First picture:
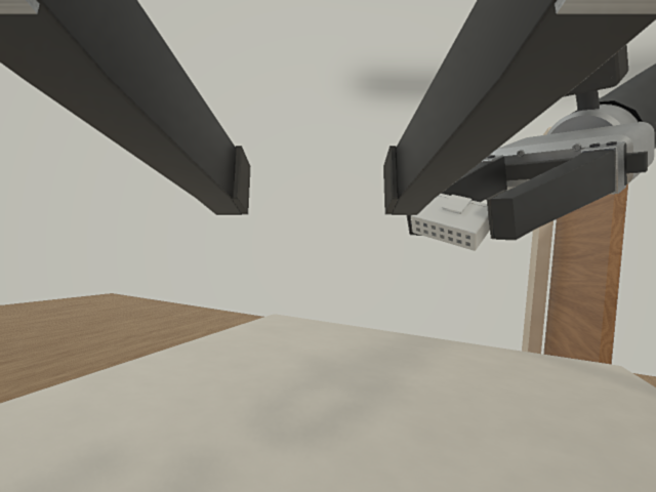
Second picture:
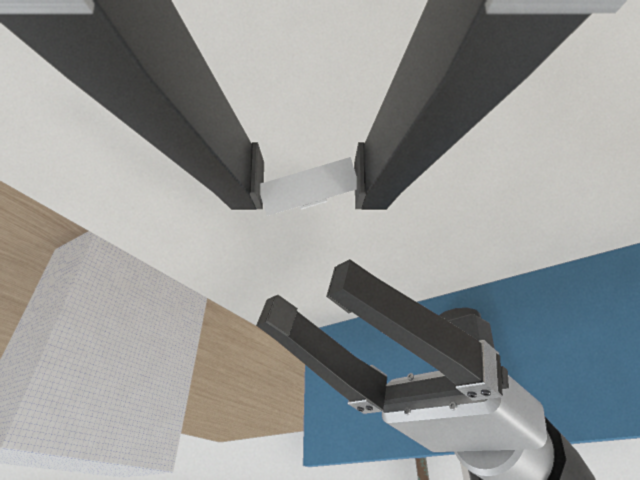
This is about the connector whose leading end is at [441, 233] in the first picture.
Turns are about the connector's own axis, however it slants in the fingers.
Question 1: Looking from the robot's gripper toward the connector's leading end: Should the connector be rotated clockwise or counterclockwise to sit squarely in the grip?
clockwise
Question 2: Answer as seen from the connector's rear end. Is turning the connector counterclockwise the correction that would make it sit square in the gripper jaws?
no
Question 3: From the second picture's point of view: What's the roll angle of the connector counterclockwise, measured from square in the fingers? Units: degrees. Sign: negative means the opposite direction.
16
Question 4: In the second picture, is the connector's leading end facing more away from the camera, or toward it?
away
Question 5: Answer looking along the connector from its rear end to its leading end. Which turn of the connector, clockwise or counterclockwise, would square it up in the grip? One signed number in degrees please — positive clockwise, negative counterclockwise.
16
